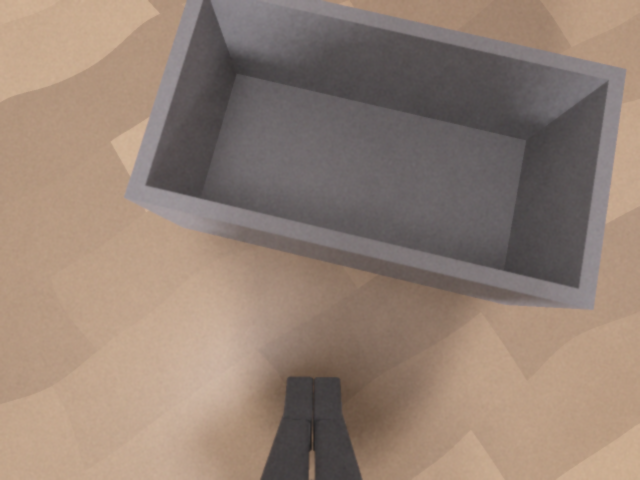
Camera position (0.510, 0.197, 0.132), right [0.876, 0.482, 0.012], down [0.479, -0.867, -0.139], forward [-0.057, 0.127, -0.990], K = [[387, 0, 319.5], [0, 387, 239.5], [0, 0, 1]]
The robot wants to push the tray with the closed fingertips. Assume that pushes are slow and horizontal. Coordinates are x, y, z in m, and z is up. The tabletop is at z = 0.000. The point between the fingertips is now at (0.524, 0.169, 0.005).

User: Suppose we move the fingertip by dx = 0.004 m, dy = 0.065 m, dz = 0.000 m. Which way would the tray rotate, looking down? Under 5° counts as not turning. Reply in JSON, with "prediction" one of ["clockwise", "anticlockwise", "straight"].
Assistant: {"prediction": "anticlockwise"}
